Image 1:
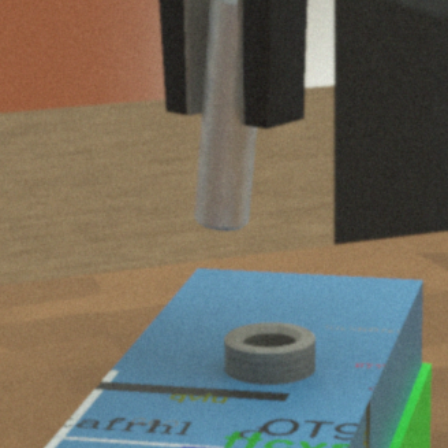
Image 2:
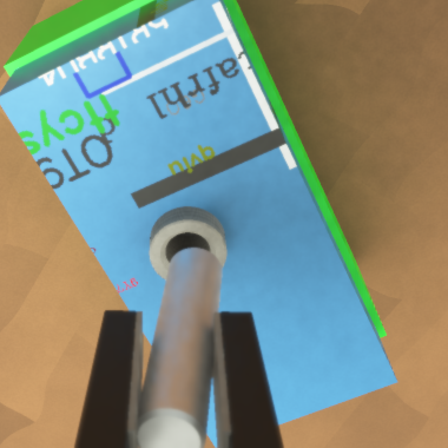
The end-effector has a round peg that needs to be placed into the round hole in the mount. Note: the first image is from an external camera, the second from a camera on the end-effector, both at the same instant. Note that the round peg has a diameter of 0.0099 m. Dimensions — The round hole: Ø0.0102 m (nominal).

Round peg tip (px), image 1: (221, 222)
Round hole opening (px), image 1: (269, 336)
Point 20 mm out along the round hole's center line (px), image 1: (268, 235)
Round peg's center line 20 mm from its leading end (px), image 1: (229, 115)
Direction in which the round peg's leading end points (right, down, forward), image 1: [-0.11, 0.92, 0.37]
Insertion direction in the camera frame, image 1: [-0.01, 0.95, 0.33]
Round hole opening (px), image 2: (188, 254)
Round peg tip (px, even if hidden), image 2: (195, 268)
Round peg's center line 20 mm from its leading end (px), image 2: (184, 337)
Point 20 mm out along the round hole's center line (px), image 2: (189, 307)
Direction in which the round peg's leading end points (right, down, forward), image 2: [0.13, -0.43, 0.89]
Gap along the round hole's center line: 0.025 m
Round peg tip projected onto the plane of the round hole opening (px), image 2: (192, 205)
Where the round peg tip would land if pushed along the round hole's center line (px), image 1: (224, 353)
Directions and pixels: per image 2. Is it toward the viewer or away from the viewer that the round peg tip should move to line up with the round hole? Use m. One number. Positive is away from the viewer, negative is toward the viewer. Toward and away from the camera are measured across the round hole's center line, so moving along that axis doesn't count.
0.012
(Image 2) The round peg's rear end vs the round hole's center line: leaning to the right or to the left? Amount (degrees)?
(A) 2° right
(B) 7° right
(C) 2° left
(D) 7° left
D
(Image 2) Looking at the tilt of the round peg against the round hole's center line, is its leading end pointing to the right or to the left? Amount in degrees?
7° right
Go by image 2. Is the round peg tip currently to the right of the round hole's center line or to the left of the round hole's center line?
Right
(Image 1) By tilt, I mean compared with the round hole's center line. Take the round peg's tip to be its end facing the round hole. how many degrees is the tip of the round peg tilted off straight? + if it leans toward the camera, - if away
-3°
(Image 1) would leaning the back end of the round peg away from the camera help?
yes
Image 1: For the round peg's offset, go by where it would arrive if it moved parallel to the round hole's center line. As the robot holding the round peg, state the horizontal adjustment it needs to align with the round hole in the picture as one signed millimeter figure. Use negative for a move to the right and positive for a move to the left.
-9 mm
